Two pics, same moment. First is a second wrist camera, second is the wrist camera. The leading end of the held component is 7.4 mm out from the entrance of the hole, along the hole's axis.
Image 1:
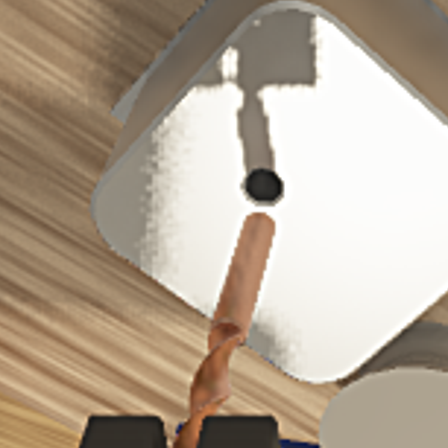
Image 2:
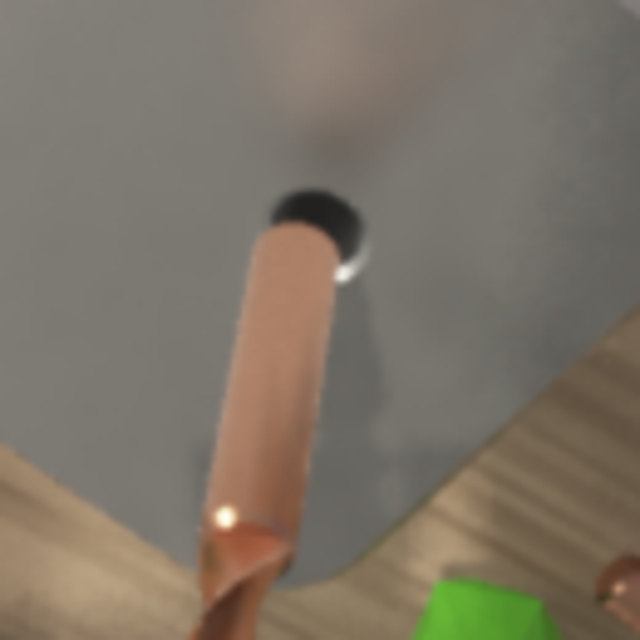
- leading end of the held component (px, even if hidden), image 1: [260, 224]
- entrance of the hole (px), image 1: [263, 188]
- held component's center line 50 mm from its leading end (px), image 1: [206, 406]
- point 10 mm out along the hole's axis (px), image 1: [256, 216]
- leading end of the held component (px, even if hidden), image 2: [296, 255]
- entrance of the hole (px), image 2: [315, 236]
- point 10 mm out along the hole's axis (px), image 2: [297, 315]
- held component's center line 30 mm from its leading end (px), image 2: [251, 523]
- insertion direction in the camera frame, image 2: [0.00, -0.66, 0.75]
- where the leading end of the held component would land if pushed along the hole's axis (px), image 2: [310, 198]
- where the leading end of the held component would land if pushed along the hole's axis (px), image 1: [265, 203]
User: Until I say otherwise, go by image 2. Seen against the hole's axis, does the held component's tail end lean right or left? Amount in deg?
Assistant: right, 2°
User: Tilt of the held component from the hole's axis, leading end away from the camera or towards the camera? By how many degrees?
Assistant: away, 1°
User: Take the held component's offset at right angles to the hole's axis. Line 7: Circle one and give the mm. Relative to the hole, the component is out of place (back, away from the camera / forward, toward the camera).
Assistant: Forward, toward the camera, 2.9 mm
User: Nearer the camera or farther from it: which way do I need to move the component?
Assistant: Farther from it.
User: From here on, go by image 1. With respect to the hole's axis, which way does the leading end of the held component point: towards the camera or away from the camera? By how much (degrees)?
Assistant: towards, 1°
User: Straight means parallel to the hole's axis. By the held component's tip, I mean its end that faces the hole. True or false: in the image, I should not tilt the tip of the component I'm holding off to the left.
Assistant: False
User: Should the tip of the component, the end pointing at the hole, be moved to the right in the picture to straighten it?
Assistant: No
